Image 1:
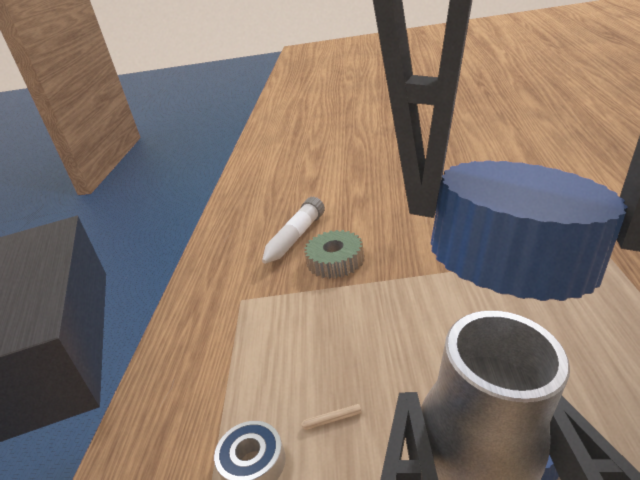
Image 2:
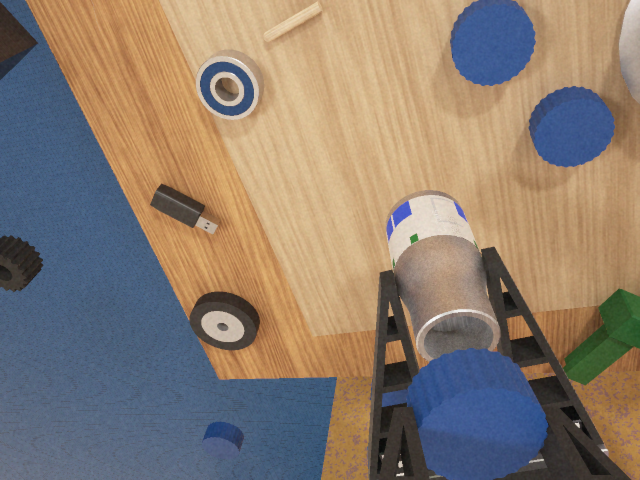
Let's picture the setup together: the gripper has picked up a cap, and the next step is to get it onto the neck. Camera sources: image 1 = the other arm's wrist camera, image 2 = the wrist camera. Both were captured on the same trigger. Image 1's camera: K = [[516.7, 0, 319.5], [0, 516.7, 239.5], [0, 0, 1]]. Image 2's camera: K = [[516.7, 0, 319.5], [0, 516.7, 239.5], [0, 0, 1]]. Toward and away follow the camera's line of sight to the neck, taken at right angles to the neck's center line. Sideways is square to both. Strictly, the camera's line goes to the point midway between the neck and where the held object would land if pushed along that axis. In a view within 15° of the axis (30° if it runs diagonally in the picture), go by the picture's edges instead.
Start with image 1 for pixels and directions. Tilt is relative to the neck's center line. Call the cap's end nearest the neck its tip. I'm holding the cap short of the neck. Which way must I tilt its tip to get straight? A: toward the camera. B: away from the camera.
B
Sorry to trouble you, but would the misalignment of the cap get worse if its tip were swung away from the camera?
No
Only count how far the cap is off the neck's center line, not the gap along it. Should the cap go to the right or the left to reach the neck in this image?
The right
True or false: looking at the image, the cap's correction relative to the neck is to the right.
True
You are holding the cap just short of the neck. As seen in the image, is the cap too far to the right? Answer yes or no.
No
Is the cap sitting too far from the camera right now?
Yes
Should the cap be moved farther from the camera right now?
No
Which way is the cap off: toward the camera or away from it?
Away from the camera, 2.8 mm.
